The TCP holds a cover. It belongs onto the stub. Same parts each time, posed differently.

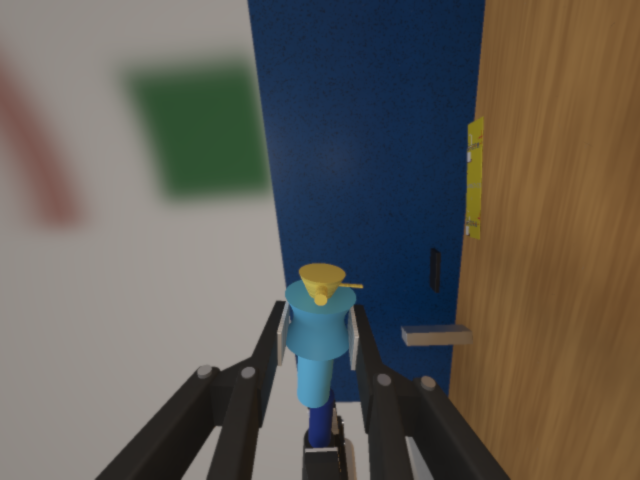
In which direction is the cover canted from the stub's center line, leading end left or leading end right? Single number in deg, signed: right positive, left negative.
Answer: -1
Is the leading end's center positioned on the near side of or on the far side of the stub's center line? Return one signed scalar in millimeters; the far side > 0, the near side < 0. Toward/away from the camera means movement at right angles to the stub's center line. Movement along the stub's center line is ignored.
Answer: -2.1

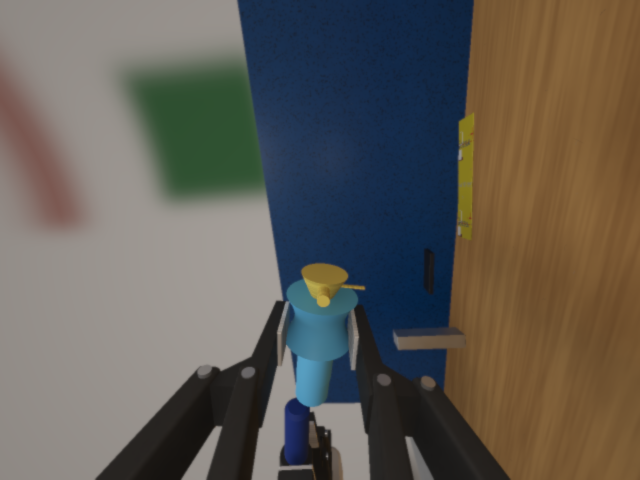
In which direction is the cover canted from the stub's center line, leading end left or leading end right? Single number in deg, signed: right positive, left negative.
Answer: -3
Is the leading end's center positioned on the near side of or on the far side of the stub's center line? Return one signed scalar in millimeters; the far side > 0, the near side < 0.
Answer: 7.5

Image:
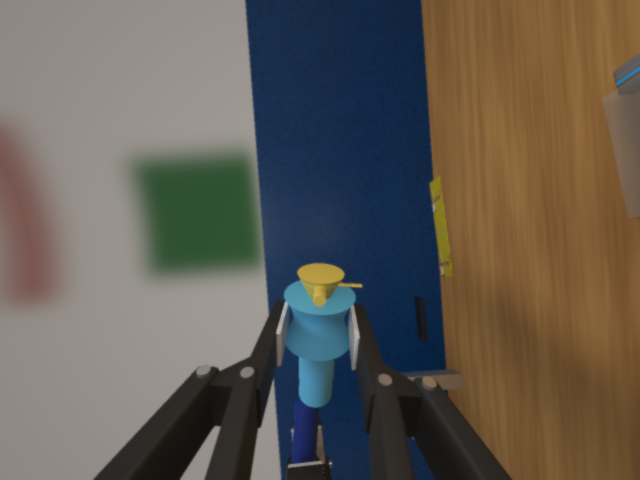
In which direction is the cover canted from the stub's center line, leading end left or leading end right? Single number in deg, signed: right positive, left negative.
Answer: 1
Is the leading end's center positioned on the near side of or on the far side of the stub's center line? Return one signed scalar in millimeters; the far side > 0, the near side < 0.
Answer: -0.1

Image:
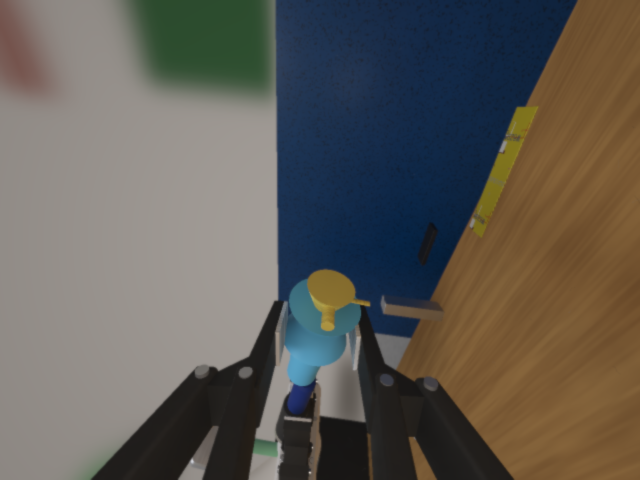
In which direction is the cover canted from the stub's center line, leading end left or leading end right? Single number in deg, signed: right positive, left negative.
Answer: 0
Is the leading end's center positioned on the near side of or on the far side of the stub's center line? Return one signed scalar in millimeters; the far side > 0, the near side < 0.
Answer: -2.1

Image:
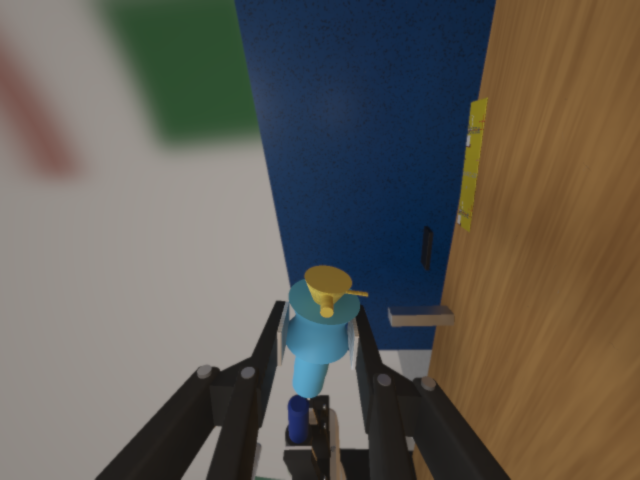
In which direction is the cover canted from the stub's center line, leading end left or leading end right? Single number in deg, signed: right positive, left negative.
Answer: -7
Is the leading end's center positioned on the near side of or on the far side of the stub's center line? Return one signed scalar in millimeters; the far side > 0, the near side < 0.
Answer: -0.8

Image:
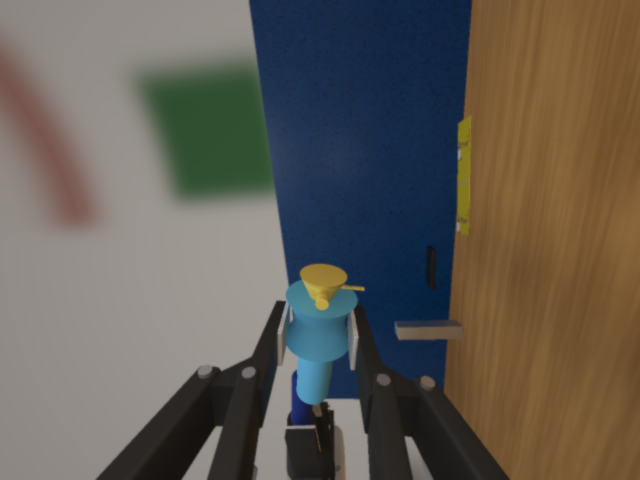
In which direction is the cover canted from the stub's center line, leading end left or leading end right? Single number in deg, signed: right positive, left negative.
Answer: -2
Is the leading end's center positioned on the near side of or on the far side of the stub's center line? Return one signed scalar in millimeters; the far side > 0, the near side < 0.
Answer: -11.8

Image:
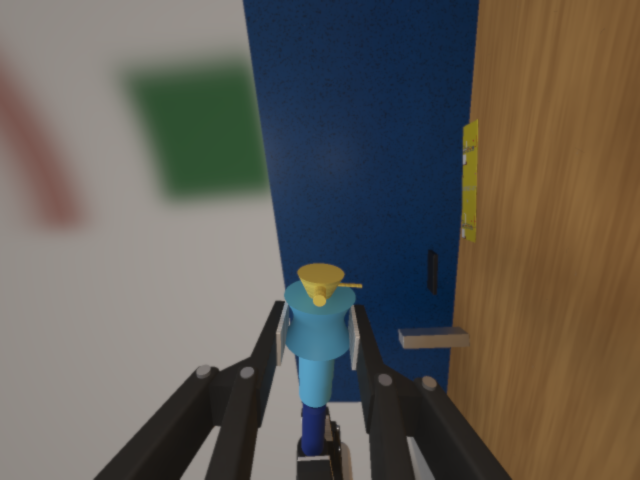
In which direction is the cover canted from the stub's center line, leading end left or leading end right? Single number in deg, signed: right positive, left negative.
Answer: 0
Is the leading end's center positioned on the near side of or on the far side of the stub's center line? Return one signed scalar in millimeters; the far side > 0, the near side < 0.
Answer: 0.0

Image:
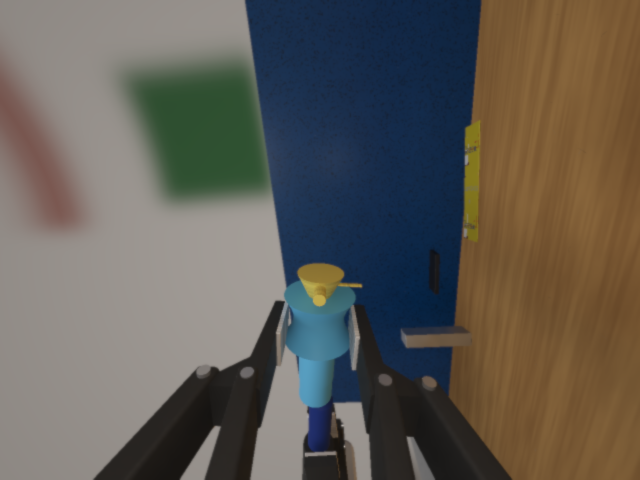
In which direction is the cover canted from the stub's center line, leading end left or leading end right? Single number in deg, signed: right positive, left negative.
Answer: 0
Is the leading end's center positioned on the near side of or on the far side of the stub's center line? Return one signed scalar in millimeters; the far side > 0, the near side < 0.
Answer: -2.7
